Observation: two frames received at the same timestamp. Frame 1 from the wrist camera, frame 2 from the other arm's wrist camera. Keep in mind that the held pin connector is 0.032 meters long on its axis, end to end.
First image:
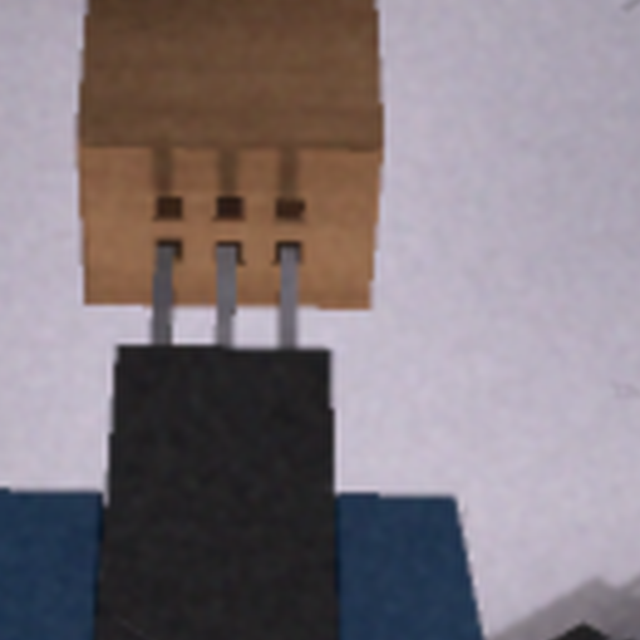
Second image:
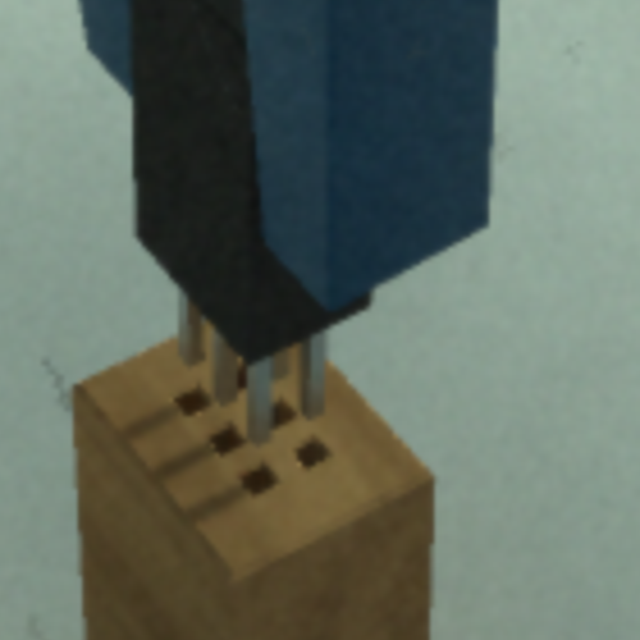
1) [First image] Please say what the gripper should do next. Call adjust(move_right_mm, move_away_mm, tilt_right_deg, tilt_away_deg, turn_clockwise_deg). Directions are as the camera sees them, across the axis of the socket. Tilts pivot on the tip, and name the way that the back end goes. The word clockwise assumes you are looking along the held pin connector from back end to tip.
adjust(0.1, 0.0, 1, 0, 0)
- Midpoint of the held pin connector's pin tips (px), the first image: (226, 274)
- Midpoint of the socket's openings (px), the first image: (228, 231)
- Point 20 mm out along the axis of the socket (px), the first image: (225, 503)
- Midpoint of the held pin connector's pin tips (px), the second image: (251, 385)
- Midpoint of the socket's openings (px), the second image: (250, 426)
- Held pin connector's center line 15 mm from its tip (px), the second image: (252, 193)
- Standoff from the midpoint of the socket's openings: 3.4 mm
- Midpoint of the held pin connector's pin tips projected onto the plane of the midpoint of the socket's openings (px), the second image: (251, 426)
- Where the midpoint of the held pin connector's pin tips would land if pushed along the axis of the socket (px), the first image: (227, 231)
